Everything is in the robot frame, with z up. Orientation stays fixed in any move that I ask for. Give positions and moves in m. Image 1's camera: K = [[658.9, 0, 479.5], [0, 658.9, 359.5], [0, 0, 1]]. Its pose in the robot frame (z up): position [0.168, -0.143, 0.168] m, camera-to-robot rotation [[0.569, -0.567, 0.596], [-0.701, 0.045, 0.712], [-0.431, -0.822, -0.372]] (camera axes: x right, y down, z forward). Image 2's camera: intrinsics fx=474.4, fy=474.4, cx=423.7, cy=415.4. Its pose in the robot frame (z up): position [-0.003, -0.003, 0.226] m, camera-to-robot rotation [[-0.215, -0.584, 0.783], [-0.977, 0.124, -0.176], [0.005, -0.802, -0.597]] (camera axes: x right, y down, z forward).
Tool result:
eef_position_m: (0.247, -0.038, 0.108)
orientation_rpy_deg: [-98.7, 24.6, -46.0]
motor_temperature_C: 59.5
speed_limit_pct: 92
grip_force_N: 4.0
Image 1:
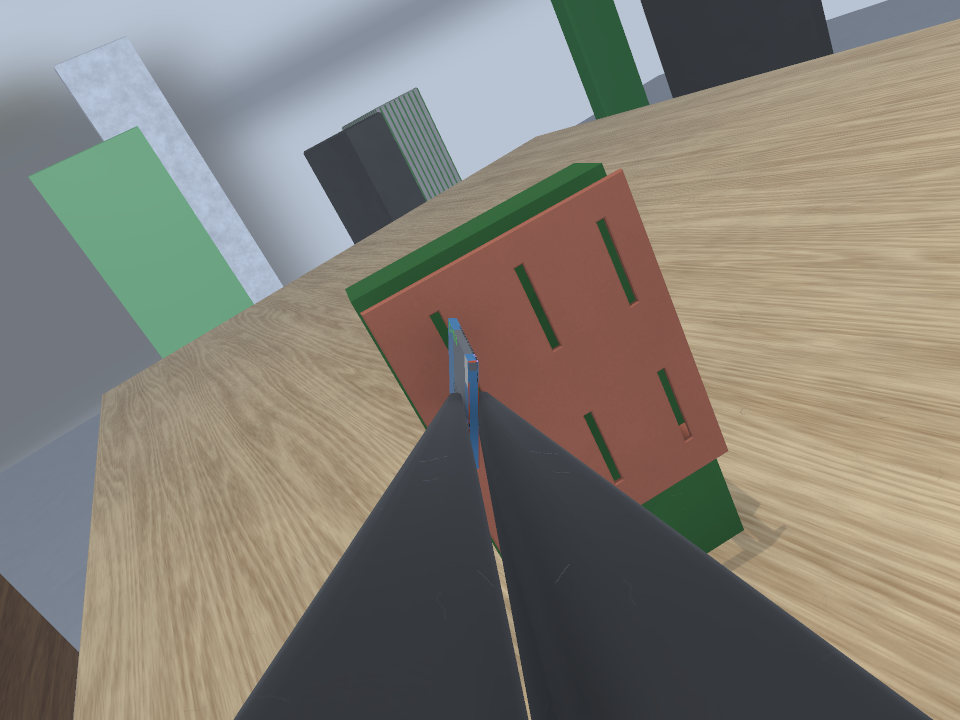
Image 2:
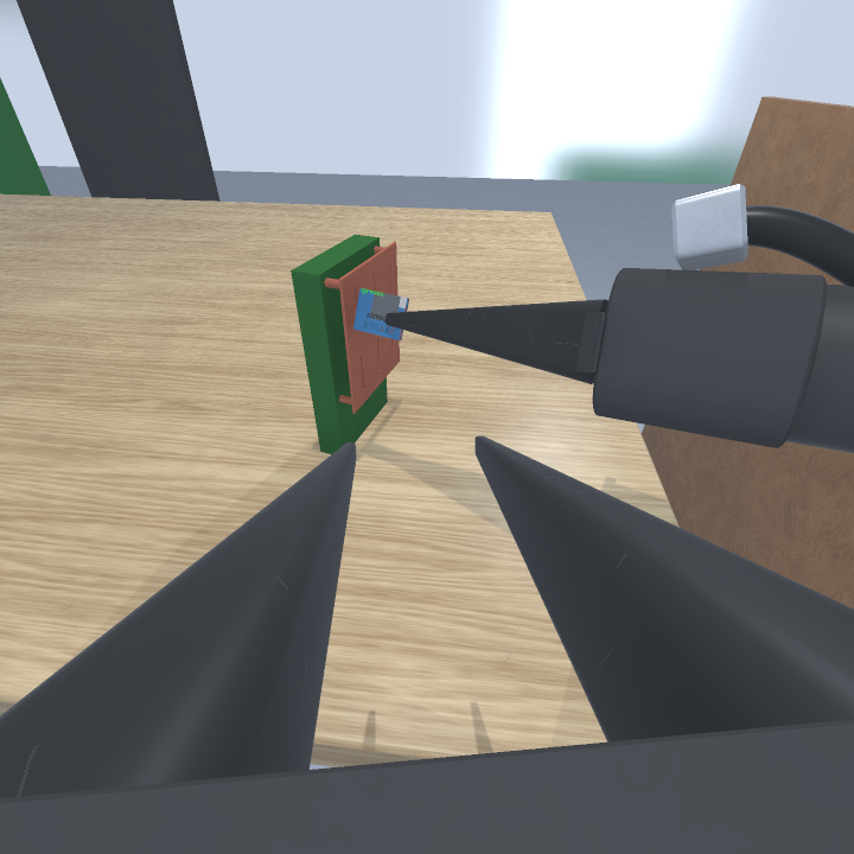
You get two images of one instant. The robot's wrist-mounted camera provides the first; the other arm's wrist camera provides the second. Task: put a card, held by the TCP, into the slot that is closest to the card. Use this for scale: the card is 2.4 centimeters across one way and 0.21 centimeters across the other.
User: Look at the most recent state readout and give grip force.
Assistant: 4.0 N

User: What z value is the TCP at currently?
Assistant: 0.108

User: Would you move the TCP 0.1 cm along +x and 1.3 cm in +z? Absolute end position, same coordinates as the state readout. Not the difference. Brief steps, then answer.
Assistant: Now at (0.247, -0.038, 0.108)
Move by (0.001, 0.000, 0.013)
x: 0.247 + 0.001 = 0.248
y: -0.038 + 0.000 = -0.038
z: 0.108 + 0.013 = 0.121
Answer: (0.248, -0.038, 0.121)
